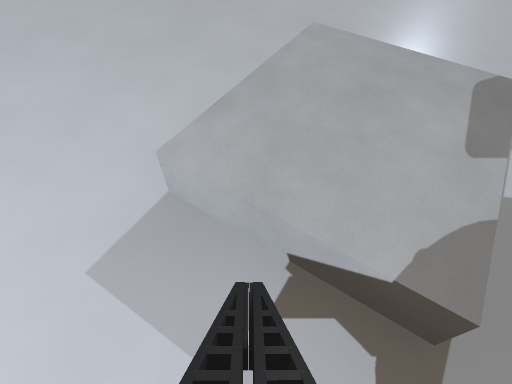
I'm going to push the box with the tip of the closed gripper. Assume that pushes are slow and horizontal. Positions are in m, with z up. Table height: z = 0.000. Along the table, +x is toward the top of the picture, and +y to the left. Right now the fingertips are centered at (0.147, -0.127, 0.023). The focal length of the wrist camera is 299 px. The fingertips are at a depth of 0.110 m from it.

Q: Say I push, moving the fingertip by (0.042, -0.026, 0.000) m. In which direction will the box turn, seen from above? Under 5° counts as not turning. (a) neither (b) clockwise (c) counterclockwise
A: a

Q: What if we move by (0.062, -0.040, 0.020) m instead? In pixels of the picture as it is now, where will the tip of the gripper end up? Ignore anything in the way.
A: (341, 138)

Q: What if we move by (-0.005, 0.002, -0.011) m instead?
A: (243, 312)

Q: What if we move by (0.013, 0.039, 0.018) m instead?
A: (136, 235)
